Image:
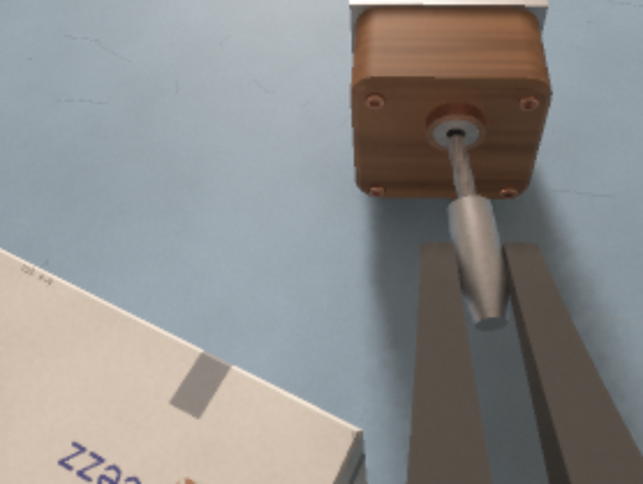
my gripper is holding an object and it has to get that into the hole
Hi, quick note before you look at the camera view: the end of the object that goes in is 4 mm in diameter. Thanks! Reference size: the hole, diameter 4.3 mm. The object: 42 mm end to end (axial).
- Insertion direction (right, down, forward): [0.02, -0.74, 0.67]
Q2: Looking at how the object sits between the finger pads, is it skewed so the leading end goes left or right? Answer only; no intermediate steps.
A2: Left
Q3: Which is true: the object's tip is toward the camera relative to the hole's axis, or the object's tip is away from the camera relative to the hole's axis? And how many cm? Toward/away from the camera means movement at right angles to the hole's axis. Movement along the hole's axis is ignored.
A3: Away, 0.1 cm
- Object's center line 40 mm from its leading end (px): (489, 311)
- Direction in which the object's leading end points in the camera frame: [-0.09, -0.74, 0.67]
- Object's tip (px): (455, 138)
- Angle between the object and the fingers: 24.4 deg
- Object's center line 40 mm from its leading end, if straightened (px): (466, 311)
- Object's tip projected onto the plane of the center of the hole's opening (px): (455, 137)
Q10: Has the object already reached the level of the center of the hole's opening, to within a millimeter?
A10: Yes
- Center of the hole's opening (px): (456, 134)
